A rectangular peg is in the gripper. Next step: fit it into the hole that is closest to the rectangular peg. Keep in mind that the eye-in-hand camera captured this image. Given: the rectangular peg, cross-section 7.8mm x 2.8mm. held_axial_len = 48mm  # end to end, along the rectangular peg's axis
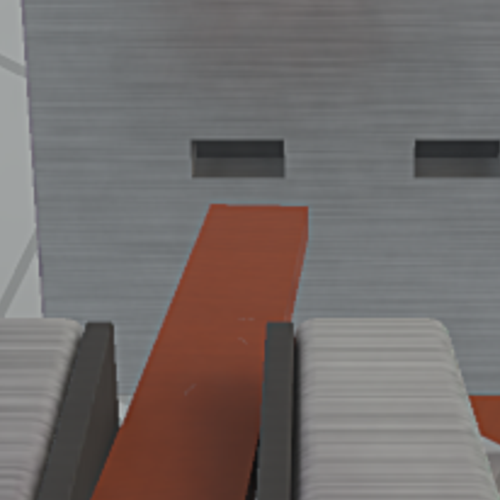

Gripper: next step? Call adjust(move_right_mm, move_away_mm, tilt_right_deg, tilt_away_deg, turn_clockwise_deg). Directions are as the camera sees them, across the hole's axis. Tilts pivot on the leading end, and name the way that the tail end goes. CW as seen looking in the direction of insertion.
adjust(-2.5, 2.7, 4, 0, 0)
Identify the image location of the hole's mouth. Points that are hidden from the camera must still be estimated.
(237, 158)
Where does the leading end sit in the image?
(259, 220)
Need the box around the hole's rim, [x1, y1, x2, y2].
[190, 139, 284, 177]
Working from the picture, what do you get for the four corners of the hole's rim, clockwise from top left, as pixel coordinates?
(190, 139), (284, 139), (284, 177), (191, 177)
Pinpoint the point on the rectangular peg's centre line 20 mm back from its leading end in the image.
(229, 320)
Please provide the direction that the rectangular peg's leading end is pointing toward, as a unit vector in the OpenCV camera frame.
[0.07, -0.33, 0.94]
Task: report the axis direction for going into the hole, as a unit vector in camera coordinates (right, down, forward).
[0.00, -0.34, 0.94]
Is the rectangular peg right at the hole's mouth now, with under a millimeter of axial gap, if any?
No
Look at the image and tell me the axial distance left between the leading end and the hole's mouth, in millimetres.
23.0
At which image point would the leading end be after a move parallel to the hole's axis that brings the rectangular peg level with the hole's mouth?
(267, 135)
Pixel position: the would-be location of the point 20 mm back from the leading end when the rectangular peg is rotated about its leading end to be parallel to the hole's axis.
(249, 324)
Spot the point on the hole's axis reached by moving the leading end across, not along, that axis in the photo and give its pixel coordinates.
(224, 247)
